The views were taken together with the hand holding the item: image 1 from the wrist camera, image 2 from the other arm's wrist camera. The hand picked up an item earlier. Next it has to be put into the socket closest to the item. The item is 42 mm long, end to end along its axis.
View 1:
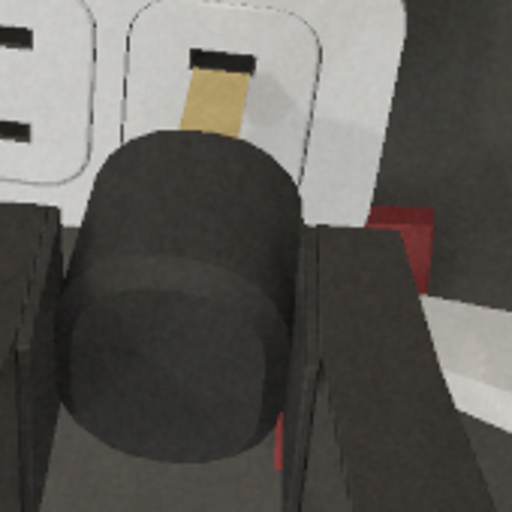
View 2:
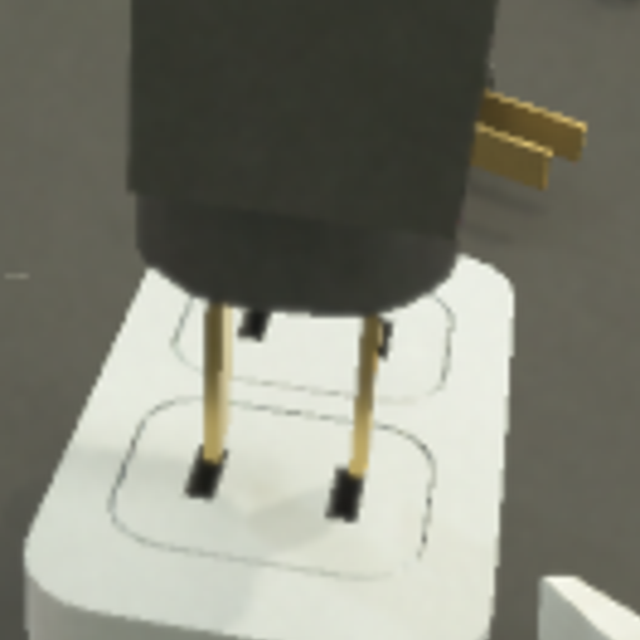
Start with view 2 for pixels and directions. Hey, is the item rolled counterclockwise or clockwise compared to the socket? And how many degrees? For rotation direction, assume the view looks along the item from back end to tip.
Counterclockwise, 2.2°

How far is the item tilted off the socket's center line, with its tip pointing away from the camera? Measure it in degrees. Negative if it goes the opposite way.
-2.3

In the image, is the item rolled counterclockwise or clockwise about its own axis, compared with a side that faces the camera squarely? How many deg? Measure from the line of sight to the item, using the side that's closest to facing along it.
Clockwise, 4.9°

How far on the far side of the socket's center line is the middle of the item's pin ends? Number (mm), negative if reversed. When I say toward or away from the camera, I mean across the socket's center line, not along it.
-0.4

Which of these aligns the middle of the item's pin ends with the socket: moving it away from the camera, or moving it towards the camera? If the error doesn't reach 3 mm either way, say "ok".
ok

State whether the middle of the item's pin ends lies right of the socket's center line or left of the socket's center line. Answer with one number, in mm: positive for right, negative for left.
0.8

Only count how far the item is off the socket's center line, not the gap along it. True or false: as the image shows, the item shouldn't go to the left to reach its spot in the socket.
False
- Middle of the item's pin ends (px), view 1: [218, 122]
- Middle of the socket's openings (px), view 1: [217, 110]
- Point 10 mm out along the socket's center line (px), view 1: [210, 157]
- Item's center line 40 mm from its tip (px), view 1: [169, 362]
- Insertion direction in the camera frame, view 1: [0.08, -0.61, 0.79]
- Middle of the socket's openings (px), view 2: [276, 483]
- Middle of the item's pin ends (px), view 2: [288, 450]
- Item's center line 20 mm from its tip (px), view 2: [298, 246]
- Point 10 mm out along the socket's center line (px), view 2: [284, 391]
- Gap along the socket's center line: 4.1 mm
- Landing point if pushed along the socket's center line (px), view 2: [284, 486]
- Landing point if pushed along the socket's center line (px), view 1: [220, 104]
